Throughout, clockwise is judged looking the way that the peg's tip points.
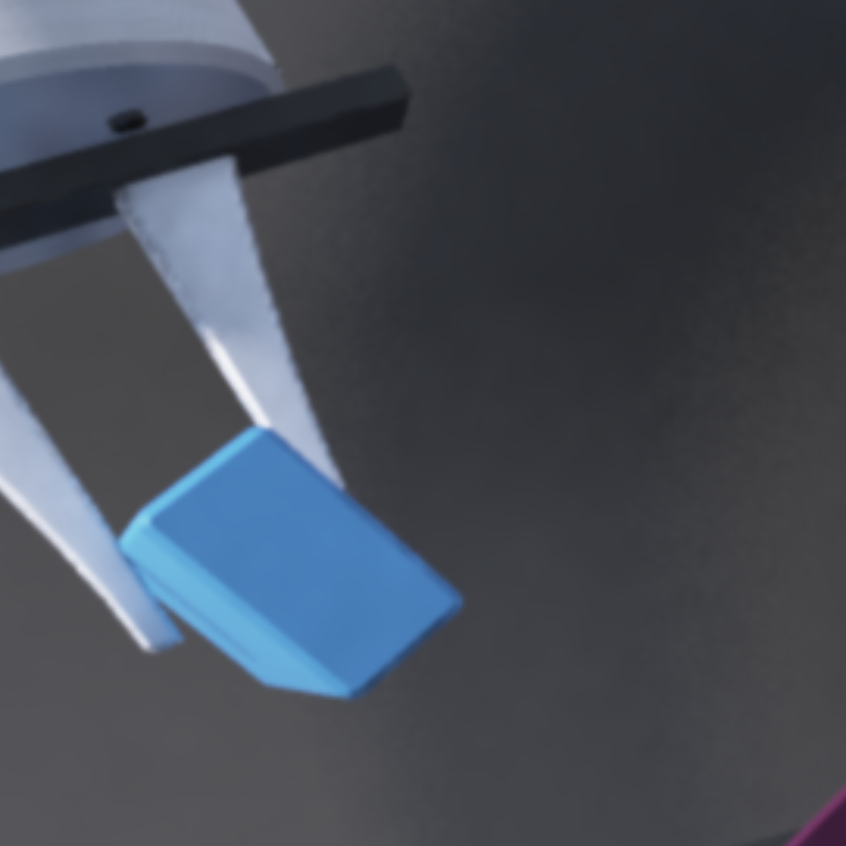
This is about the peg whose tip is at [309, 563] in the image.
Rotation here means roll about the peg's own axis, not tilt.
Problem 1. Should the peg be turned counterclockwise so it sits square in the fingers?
yes
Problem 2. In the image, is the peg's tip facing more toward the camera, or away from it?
toward
